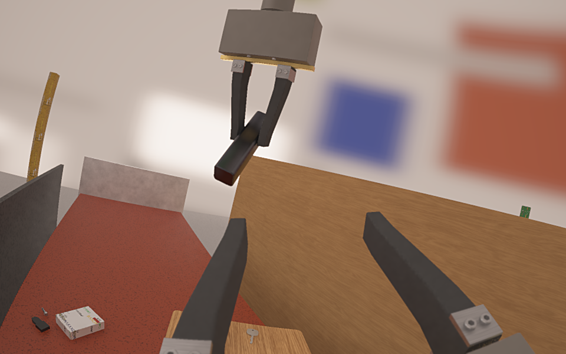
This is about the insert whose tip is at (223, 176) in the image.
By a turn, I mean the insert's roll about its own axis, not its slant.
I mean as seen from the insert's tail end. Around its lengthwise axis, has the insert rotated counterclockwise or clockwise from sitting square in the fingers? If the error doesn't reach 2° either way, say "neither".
counterclockwise
